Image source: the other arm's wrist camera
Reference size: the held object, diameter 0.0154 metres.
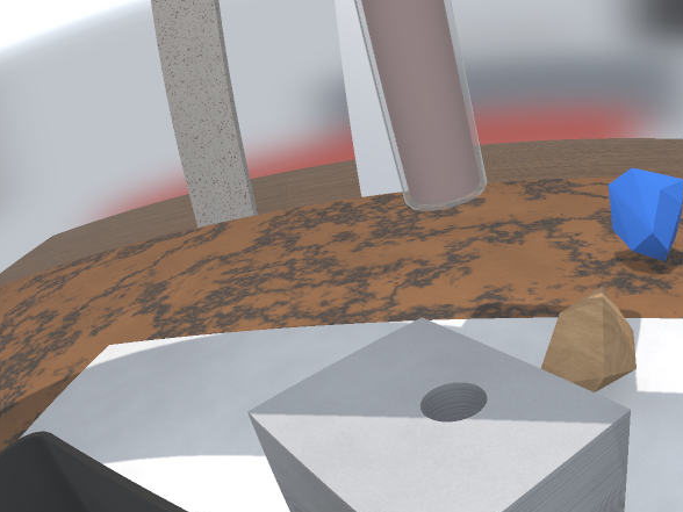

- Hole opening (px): (453, 401)
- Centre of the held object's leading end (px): (447, 195)
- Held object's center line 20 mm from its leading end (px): (423, 93)
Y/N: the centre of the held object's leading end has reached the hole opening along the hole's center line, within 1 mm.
No
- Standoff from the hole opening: 55 mm
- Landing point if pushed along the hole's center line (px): (477, 430)
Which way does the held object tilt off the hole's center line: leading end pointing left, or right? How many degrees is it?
6 deg right
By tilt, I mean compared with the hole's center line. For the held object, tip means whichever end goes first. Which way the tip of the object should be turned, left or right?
It should be turned to the left.
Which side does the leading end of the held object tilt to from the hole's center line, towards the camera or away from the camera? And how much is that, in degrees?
4 deg away
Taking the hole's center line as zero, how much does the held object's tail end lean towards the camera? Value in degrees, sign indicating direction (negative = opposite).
4
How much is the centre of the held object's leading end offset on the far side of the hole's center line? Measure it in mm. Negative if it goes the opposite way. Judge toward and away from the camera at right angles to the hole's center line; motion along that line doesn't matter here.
-13
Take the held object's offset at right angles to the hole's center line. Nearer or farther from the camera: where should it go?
farther
